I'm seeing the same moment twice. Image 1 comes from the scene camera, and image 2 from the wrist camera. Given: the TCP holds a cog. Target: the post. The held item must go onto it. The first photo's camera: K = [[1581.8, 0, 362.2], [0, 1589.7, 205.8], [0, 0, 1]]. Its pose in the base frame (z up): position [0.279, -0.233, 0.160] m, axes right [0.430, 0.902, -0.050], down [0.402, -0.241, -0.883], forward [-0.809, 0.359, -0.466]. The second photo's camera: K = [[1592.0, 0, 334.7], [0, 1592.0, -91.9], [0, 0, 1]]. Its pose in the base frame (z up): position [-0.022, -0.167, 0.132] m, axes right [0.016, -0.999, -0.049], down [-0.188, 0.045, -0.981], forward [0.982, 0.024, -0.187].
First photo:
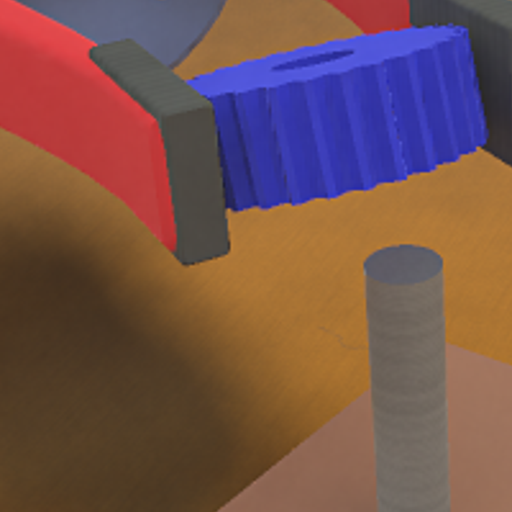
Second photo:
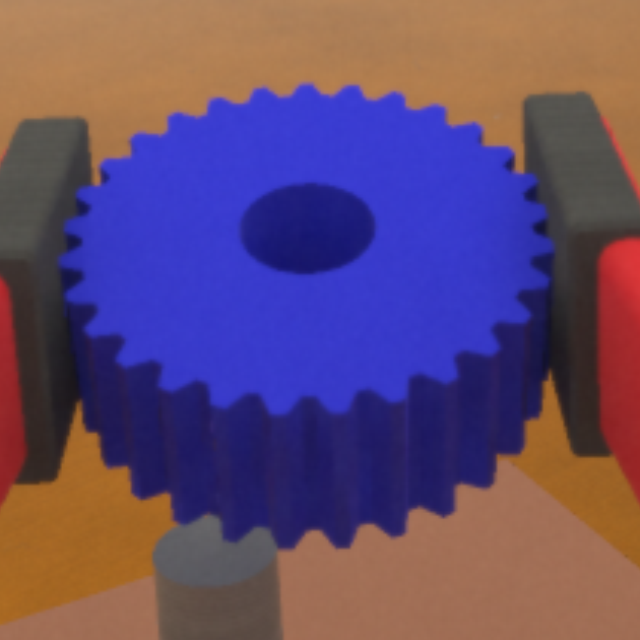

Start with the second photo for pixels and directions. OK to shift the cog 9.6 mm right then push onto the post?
Not yet. That move goes the wrong way. Tilt the cog's tail end 18° away from the camera, pivoting on its lower end. Move the cog 9.6 mm left. Then slide it straight on.
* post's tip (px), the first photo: (403, 264)
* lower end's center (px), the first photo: (336, 167)
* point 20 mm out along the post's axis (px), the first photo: (397, 134)
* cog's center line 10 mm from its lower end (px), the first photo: (319, 93)
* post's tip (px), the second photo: (215, 549)
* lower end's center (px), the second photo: (312, 354)
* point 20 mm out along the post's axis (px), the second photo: (200, 340)
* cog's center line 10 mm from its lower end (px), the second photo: (308, 267)
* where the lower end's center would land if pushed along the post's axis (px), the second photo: (322, 540)
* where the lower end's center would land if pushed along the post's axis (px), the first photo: (343, 284)
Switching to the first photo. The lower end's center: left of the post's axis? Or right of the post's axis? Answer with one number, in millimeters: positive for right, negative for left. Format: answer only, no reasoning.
-8.4
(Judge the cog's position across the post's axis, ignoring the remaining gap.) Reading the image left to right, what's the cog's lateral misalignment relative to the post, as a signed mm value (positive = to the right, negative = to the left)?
-8.4 mm
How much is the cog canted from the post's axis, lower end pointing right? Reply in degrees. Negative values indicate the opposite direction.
+9
